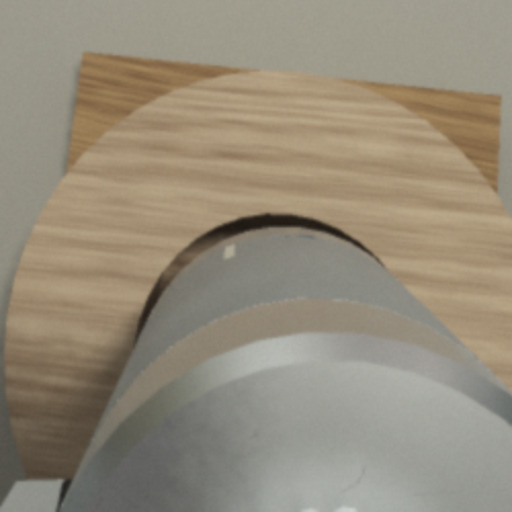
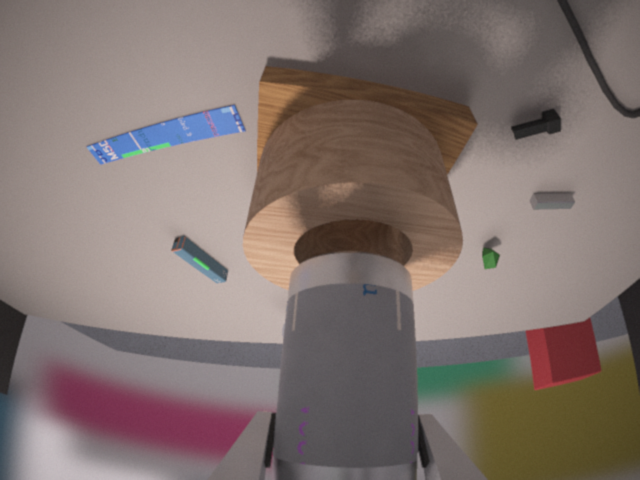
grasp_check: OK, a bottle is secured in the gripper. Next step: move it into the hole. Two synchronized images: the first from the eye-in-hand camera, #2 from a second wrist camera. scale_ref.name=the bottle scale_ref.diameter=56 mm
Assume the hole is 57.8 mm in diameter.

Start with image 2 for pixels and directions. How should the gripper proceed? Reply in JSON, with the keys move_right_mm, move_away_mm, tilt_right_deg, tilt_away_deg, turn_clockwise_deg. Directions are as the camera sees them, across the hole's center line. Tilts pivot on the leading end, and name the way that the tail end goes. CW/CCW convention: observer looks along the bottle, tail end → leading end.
{"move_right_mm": 1.2, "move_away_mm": 0.3, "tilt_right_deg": 1, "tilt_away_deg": -1, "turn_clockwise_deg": 0}

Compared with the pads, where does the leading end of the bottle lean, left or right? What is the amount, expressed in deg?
1° right
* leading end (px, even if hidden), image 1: (285, 384)
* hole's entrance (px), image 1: (277, 365)
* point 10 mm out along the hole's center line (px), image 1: (278, 379)
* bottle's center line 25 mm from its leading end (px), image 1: (293, 425)
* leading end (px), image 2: (350, 279)
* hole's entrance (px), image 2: (353, 255)
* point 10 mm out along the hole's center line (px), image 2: (353, 273)
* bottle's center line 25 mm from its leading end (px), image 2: (349, 331)
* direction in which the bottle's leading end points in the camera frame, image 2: [0.06, -0.84, 0.54]
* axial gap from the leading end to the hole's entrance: 13.3 mm
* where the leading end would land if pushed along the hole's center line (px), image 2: (350, 254)
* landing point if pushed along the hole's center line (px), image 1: (283, 366)
